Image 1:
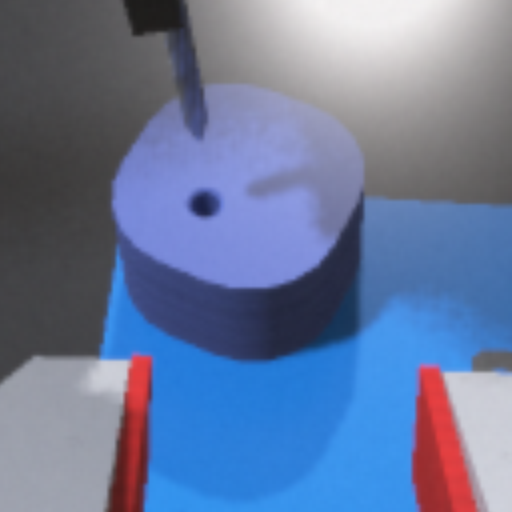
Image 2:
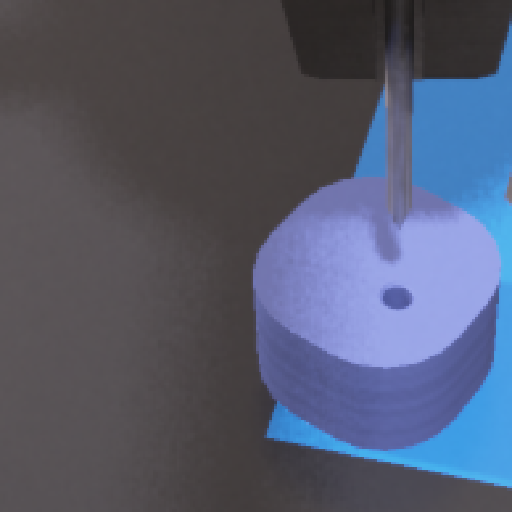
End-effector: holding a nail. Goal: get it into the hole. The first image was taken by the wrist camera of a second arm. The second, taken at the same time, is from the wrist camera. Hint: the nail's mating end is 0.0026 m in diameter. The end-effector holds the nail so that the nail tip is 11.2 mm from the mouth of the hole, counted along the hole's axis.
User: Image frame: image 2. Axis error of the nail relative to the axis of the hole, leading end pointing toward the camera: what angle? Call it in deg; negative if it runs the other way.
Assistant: -4

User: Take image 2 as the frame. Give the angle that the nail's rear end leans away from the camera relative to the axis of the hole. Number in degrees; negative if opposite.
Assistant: -4

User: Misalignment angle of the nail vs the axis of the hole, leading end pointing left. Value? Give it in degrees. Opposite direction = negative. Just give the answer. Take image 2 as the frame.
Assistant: -1

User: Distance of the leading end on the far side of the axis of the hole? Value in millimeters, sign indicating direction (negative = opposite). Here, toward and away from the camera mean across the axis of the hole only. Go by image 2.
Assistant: 0.0

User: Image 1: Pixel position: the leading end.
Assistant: (200, 141)

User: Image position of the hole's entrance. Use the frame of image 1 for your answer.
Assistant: (205, 203)

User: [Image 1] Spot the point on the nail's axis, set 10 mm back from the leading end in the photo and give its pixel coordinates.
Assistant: (188, 80)

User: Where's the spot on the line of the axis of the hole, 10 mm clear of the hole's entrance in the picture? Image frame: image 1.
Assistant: (200, 148)

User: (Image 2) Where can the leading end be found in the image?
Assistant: (399, 228)

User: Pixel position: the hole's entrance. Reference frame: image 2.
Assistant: (397, 295)

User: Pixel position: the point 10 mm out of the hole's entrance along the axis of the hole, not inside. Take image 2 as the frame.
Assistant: (399, 235)

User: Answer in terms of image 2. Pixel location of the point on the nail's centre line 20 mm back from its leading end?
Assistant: (399, 103)

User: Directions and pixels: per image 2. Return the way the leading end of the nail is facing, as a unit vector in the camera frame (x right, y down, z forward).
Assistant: [0.00, 0.67, 0.74]

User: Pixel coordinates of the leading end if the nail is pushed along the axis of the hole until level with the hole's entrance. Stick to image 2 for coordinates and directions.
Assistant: (397, 295)

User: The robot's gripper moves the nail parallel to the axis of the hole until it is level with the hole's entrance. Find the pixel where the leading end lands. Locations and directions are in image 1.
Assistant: (205, 203)

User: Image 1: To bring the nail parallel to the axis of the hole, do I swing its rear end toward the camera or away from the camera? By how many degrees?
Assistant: 1° toward
